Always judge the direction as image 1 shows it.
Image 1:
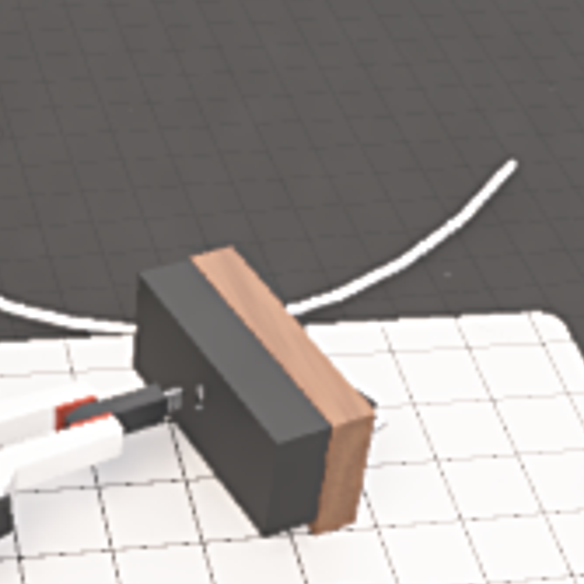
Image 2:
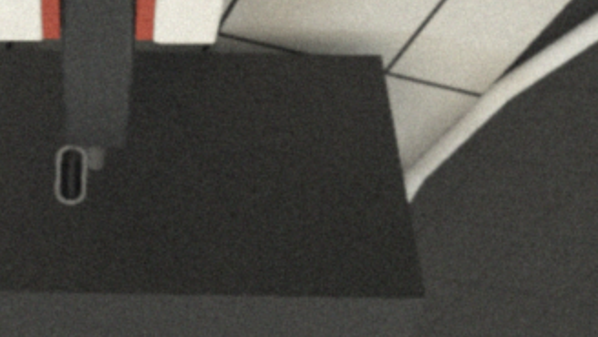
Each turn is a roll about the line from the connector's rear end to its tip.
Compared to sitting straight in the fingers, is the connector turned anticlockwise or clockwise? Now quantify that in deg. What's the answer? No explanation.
0°
